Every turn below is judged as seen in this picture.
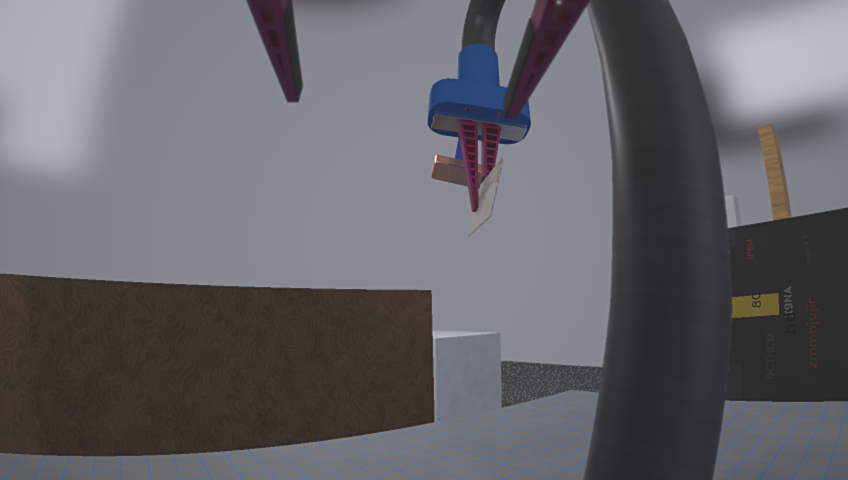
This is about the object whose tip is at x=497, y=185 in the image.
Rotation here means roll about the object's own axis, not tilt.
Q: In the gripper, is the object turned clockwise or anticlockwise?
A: clockwise
